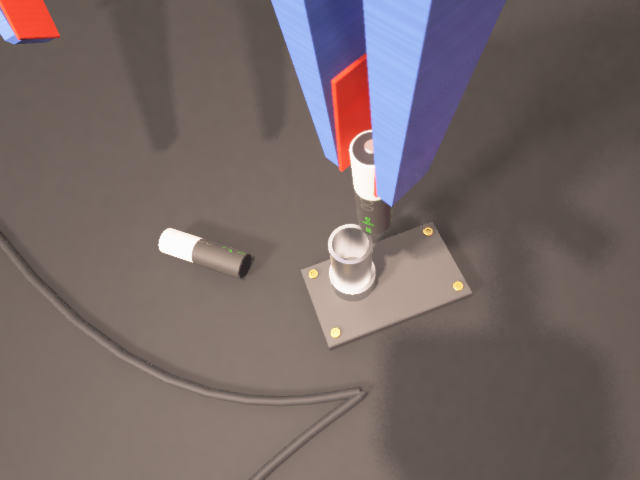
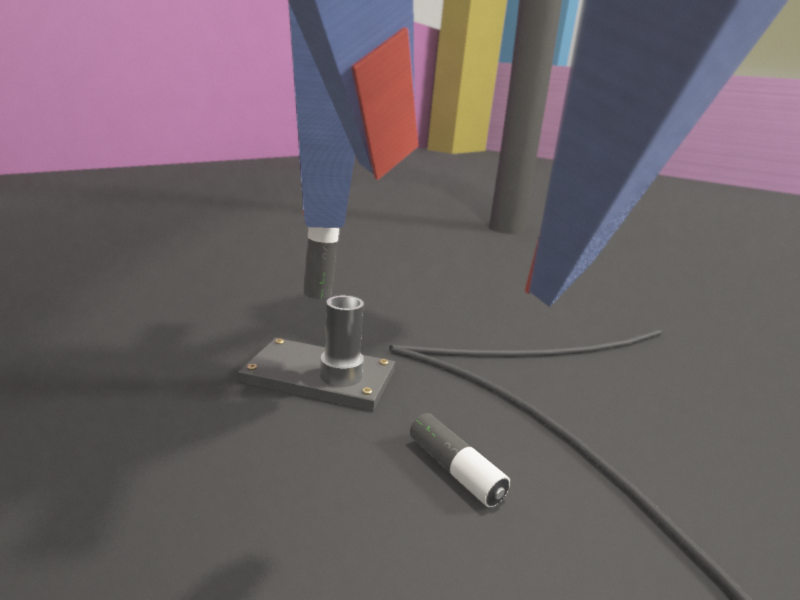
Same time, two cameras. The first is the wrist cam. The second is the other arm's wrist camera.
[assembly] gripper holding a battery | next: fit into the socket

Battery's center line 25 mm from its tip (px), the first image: (373, 188)
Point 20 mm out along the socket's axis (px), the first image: (348, 220)
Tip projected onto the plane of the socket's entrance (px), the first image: (374, 223)
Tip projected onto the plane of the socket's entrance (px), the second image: (317, 301)
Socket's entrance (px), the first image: (350, 243)
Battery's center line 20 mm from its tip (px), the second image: (321, 256)
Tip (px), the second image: (317, 294)
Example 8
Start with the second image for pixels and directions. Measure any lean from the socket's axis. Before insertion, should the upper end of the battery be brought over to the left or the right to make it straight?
left
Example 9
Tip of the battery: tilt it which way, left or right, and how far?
4° to the right
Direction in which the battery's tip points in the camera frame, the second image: [-0.15, 0.92, 0.35]
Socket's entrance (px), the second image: (345, 302)
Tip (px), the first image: (375, 218)
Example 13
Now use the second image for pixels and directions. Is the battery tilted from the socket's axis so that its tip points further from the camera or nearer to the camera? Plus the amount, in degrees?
Nearer, 1 degree
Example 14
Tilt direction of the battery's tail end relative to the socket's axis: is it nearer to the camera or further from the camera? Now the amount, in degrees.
Further, 1 degree
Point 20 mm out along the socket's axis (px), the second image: (347, 265)
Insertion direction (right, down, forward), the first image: [0.09, 0.45, 0.89]
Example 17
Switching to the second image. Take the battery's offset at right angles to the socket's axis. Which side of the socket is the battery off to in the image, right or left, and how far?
Left, 14.1 mm
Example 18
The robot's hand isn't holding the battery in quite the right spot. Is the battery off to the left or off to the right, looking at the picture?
It's off to the left.
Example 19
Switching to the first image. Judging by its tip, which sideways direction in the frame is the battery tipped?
Right
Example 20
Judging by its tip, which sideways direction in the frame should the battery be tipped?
Left
